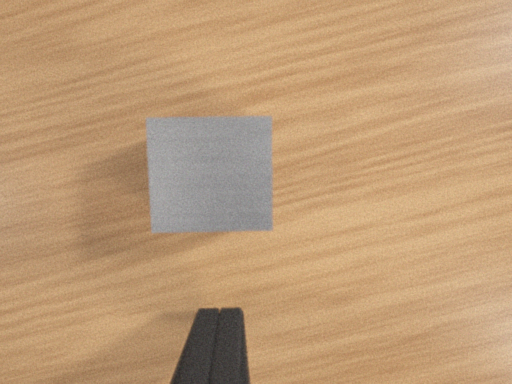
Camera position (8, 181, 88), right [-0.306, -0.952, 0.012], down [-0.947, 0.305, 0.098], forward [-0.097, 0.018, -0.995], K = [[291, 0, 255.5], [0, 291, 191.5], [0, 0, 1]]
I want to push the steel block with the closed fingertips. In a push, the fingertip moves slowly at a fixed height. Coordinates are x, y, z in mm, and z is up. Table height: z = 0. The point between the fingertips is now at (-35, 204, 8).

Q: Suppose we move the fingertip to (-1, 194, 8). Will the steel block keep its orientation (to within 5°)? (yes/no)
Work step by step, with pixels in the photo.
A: The push goes from (221, 329) to (217, 209).
In the photo, it goes mostly up.
The center of mass is at (216, 173).
The push's line passes through the center of mass.
Pushing up, through the center of mass, slides it with almost no turn.
Answer: yes

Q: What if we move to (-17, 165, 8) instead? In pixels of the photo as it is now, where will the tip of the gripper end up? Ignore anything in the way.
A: (330, 230)
